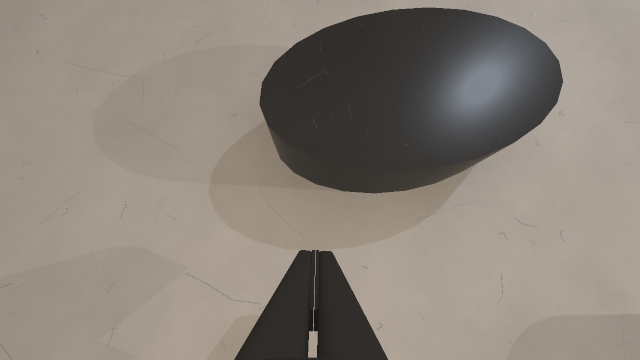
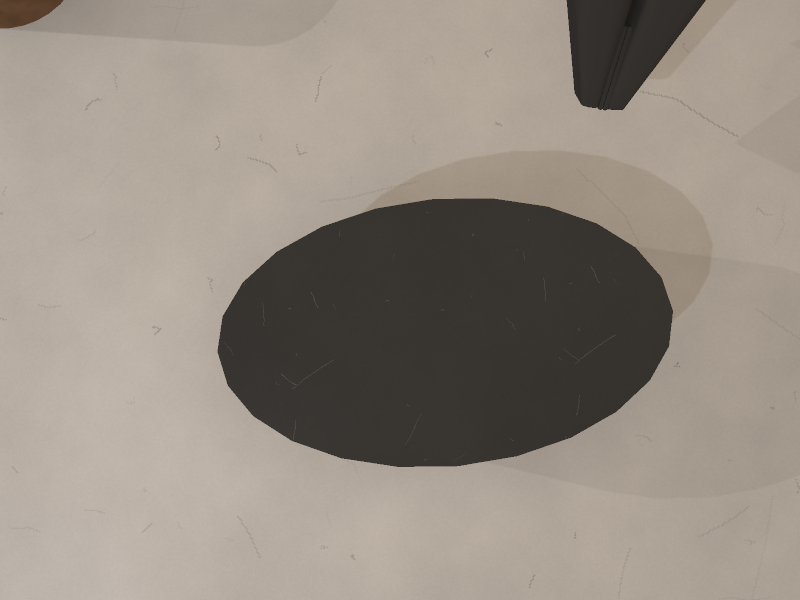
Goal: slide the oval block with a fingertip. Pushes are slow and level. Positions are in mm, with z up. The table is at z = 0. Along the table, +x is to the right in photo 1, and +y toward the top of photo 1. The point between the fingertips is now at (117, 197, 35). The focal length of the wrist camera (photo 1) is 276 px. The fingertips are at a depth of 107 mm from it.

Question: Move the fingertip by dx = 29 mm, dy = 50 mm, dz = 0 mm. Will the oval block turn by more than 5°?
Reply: No
